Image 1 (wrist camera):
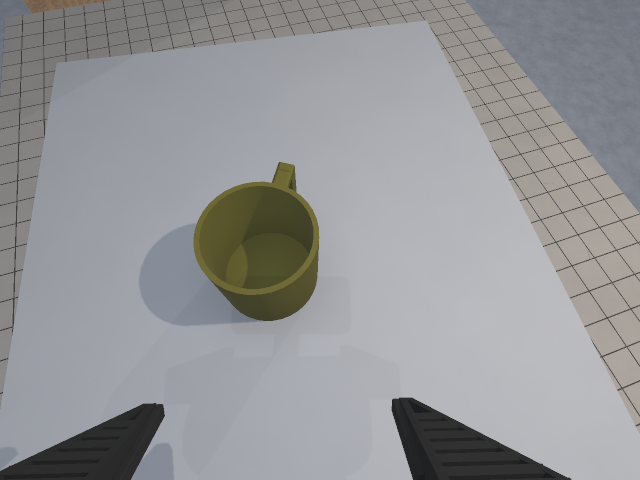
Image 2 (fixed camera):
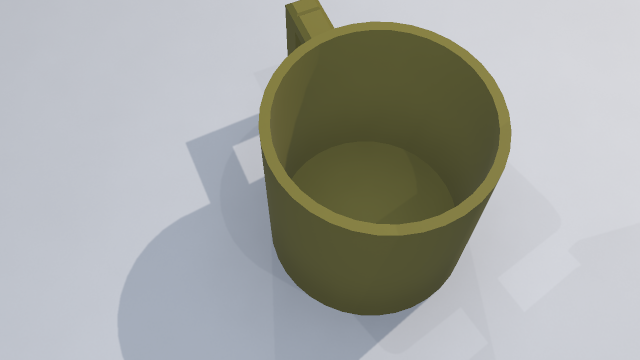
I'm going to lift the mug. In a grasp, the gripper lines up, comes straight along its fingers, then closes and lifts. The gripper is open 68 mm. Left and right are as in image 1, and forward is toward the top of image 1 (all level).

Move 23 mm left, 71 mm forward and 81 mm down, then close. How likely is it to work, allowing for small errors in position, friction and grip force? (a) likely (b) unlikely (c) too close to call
c

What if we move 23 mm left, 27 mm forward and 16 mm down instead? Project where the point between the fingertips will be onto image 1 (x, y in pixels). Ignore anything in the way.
(224, 325)

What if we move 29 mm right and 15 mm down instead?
(368, 405)

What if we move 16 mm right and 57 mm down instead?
(325, 402)

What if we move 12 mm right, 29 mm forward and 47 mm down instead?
(317, 333)

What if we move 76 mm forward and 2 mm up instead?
(288, 187)

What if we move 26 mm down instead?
(285, 404)

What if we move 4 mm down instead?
(280, 406)

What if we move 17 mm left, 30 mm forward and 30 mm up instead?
(209, 280)
